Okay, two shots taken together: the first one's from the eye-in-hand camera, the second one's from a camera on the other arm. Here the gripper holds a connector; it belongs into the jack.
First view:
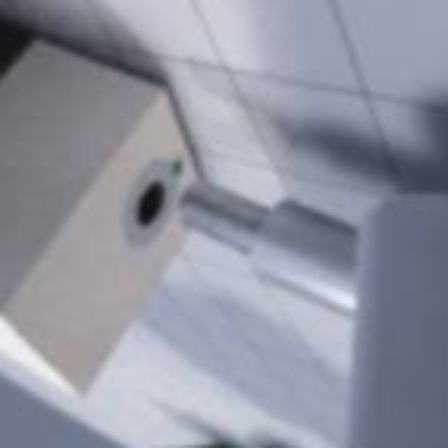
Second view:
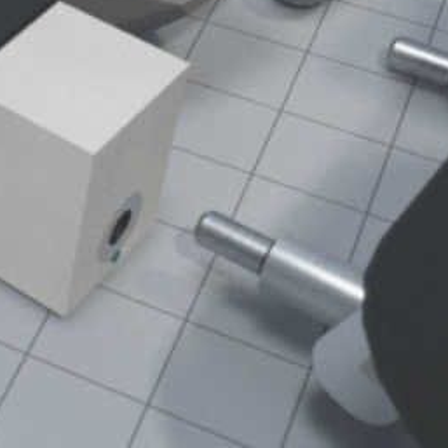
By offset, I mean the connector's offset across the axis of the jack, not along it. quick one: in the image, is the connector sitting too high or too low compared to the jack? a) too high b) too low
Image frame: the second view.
a

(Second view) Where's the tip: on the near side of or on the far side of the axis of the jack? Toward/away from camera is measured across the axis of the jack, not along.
far side

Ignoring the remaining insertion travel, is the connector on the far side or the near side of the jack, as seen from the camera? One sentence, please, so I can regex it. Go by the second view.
It is on the far side.

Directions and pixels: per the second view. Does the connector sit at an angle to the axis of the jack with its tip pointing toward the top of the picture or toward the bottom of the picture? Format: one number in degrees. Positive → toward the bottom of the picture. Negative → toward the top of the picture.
1.9

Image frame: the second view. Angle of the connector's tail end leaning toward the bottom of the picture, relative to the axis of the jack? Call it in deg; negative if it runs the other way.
-1.9

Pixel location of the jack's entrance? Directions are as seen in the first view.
(150, 203)

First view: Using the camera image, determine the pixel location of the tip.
(189, 199)

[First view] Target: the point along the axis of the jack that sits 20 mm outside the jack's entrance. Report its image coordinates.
(293, 266)

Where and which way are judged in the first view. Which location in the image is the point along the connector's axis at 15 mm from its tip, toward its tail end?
(306, 252)

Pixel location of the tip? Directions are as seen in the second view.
(200, 224)

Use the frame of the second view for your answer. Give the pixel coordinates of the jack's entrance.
(120, 227)

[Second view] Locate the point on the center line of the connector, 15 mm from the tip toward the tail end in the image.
(301, 275)

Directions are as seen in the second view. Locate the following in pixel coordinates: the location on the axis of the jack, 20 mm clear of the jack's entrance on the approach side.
(249, 299)

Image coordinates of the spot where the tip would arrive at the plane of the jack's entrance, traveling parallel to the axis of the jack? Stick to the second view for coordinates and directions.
(148, 196)

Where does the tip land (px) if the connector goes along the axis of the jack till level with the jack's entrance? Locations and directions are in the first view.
(130, 173)

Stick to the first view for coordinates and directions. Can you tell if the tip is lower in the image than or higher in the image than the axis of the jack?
higher

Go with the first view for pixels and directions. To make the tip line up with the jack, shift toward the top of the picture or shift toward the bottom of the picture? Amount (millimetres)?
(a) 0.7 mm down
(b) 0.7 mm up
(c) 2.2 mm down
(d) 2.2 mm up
c

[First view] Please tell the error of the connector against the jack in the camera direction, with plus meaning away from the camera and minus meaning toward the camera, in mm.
-7.2 mm
